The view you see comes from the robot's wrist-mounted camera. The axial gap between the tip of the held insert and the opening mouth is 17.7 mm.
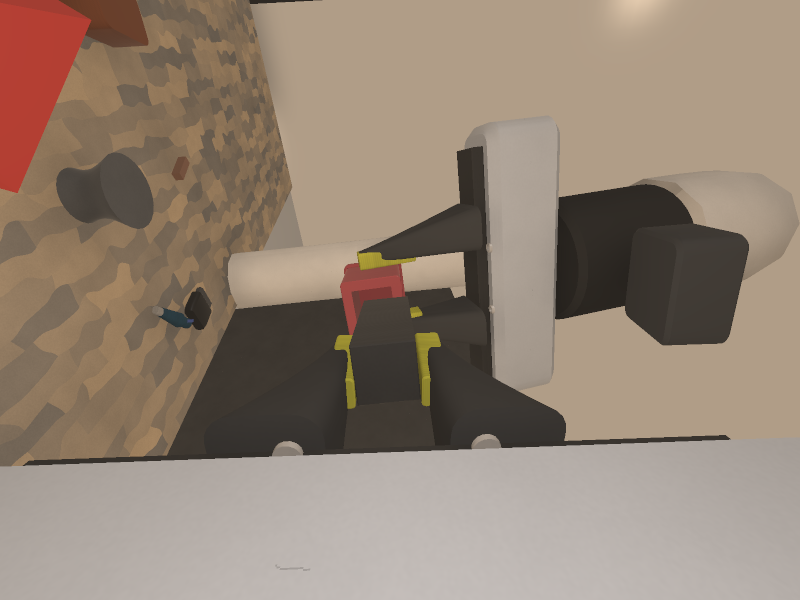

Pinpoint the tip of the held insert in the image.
(388,318)
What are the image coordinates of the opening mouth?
(374,307)
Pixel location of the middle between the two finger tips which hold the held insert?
(388,345)
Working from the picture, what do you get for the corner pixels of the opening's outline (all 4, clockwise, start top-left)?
(351,291), (391,286), (396,322), (357,327)
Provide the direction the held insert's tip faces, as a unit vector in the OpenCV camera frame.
[-0.02, -0.24, 0.97]
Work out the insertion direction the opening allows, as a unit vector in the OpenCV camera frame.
[-0.04, -0.34, 0.94]
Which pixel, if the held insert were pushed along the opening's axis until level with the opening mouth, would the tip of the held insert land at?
(388,304)
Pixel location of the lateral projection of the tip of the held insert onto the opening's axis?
(372,322)
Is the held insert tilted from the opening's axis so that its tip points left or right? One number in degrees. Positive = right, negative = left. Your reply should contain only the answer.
+1
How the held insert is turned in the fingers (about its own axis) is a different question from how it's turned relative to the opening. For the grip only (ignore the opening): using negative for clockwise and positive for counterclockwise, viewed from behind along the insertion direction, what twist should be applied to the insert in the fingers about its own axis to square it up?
-5°
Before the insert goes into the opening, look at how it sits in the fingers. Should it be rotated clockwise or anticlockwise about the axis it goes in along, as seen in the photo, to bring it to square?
It should be rotated clockwise.
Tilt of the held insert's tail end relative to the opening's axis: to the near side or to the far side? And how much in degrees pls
6° to the near side
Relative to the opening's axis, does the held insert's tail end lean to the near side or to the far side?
Near side
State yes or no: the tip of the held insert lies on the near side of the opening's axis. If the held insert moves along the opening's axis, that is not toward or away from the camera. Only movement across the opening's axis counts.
Yes
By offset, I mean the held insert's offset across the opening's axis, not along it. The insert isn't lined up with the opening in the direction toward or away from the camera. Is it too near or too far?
Too near
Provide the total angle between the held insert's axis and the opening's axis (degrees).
6
